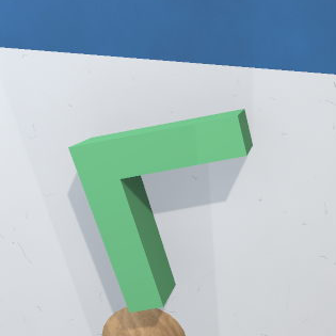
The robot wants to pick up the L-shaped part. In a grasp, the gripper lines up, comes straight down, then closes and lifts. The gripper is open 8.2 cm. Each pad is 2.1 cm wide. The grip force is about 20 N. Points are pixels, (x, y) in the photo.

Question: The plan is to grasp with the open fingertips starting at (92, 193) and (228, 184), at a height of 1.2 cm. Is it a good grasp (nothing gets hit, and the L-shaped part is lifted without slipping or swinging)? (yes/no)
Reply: yes
